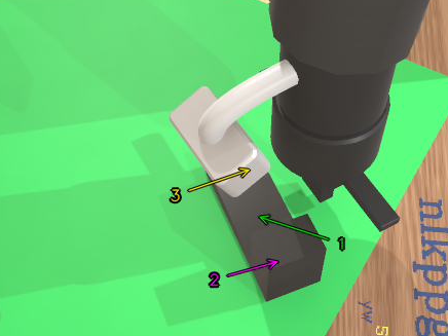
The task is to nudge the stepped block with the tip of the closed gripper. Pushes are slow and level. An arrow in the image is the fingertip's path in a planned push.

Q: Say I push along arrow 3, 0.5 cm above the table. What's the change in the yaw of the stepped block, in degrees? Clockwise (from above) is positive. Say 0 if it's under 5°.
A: 28
